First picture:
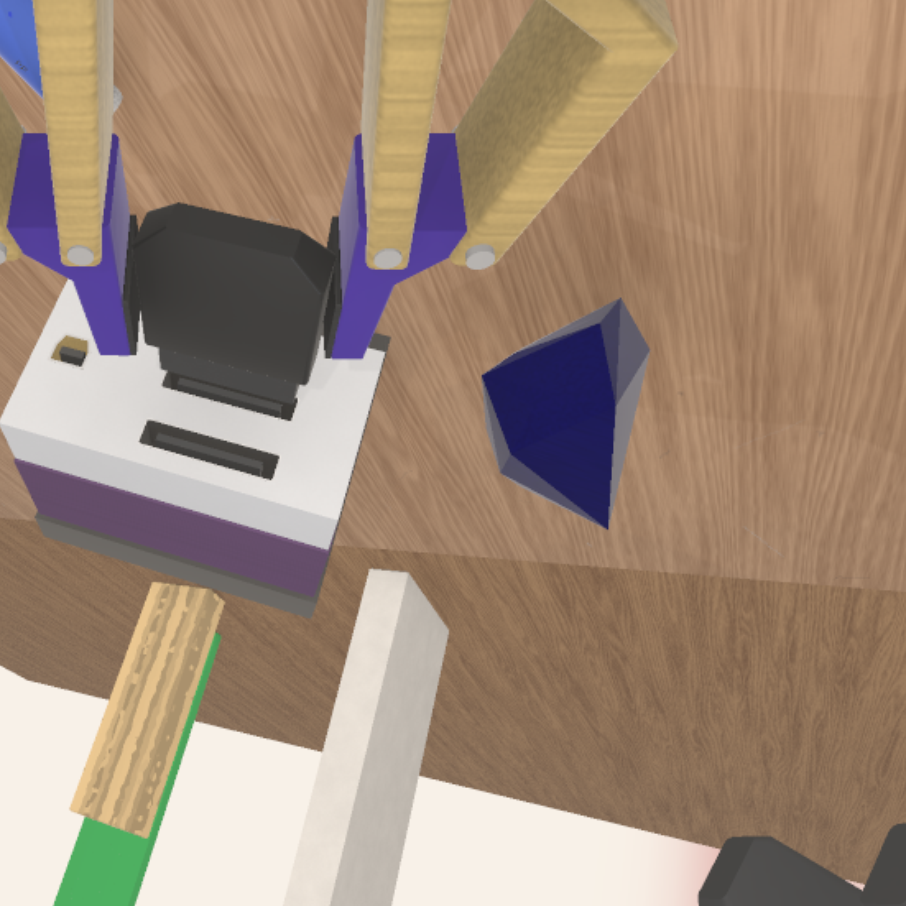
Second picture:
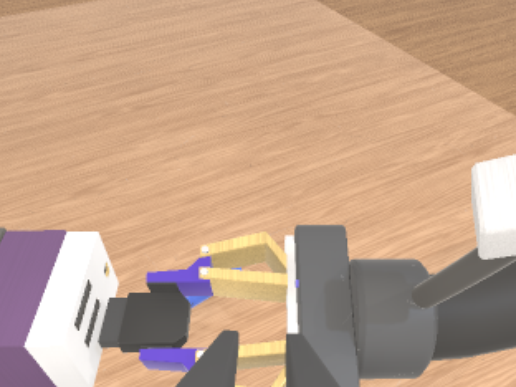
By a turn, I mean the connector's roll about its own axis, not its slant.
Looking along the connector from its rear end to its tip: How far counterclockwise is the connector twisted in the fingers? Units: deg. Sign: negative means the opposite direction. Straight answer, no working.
-16.0

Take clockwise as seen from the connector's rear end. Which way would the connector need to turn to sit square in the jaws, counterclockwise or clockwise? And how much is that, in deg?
counterclockwise, 16.0 deg

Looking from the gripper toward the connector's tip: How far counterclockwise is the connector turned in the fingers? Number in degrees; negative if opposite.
-16.0
